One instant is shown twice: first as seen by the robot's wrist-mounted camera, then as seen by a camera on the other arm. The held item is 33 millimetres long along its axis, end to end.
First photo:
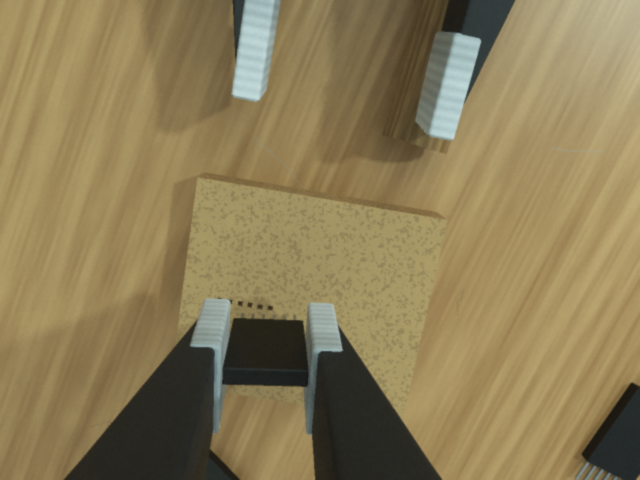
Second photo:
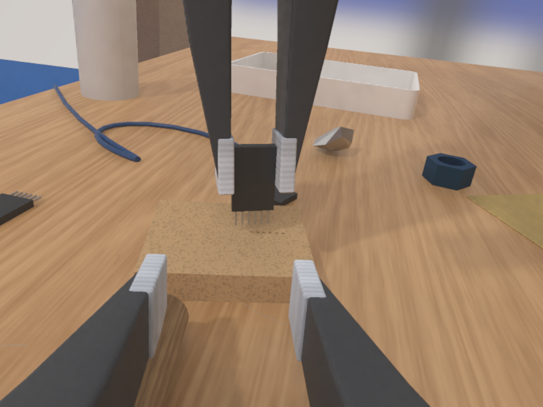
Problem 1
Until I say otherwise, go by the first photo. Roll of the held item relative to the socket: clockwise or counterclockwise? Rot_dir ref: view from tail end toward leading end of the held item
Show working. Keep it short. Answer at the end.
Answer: Across its leading end, its midline runs from [241, 314] to [296, 316]
Matched to the socket, that would run from [241, 311] to [295, 319]
So it's rolled about 6° counterclockwise
Final answer: counterclockwise
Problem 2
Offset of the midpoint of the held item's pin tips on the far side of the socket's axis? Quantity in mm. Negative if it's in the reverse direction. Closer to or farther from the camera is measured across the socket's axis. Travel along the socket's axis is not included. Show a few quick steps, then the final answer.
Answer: The first photo: leading end at [268, 315], socket at [244, 304]
The second photo: leading end at [251, 224], socket at [267, 232]
Let g be the gap along the axis, d the offset away from the first photo's camera, and s the offset to the right in the first photo
s ≈ 6.4 mm
In the first photo it looks 0.9 mm out along the axis: 0.34 g + 0.94 d - 0.06 s = 0.9
In the second photo it looks 2.6 mm out along the axis: 0.87 g + 0.5 d - 0.02 s = 2.6
Solving: g = 3.0 mm, d = 0.3 mm
Final answer: 0.3
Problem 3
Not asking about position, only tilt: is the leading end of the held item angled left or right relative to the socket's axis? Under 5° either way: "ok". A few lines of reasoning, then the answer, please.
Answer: Leading end at [268, 315]
30 mm back along its center line: [265, 371]
If it were straight, that would be at [259, 370]
The difference has a component of 6.9 px right
At about 5.16 px/mm, that's 6.9 / 5.16 = 1.3 mm
Its tail end leans asin(1.3 / 30) = 2° that way, so its leading end points left
Final answer: ok
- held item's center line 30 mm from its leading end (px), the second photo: [254, 152]
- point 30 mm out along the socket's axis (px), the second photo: [274, 161]
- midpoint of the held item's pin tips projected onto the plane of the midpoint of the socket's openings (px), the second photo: [251, 230]
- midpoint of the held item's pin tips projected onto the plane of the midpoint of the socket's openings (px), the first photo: [269, 311]
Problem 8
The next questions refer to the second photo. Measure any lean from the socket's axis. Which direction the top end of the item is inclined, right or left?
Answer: It is inclined to the left.
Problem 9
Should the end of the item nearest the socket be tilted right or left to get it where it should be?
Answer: left
